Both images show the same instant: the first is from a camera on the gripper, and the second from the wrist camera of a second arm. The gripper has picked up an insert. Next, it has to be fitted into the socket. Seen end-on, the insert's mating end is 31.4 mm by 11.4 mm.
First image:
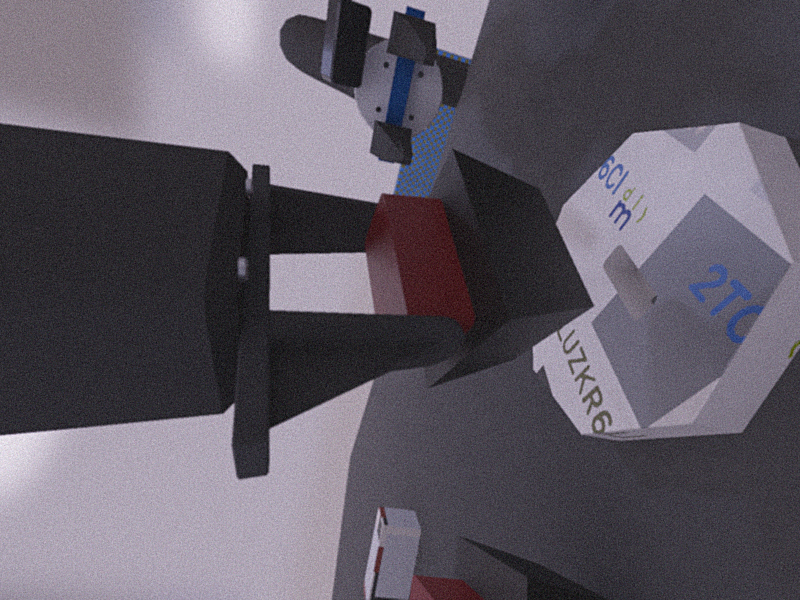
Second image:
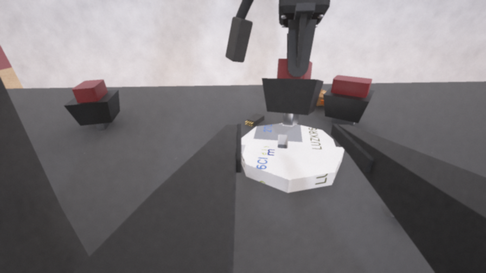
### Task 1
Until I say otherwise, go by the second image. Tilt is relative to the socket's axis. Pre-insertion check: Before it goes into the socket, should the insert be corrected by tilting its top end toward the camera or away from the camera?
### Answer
Its top end should be tilted 16° toward the camera.
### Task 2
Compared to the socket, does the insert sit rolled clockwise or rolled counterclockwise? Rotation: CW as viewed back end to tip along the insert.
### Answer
clockwise
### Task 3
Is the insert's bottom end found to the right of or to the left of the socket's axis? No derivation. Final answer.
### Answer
right
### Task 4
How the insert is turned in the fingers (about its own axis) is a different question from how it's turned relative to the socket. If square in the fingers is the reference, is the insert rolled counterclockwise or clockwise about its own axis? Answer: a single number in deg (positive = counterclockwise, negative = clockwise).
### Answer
-16
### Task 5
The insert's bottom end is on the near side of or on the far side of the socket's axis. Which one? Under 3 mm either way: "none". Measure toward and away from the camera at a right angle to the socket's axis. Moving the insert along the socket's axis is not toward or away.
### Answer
none
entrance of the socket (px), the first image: (626, 280)
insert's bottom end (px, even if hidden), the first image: (558, 279)
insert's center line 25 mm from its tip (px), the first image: (500, 278)
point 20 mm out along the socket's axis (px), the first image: (577, 268)
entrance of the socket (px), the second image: (282, 141)
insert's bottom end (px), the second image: (290, 124)
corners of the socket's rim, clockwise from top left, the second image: (278, 134), (287, 135), (287, 148), (277, 148)
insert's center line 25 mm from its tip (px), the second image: (292, 101)
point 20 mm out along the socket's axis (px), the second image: (284, 126)
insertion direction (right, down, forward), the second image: [0.03, 0.87, 0.50]
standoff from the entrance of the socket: 23.4 mm
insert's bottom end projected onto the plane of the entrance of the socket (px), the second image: (288, 141)
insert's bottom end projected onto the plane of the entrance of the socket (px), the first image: (614, 292)
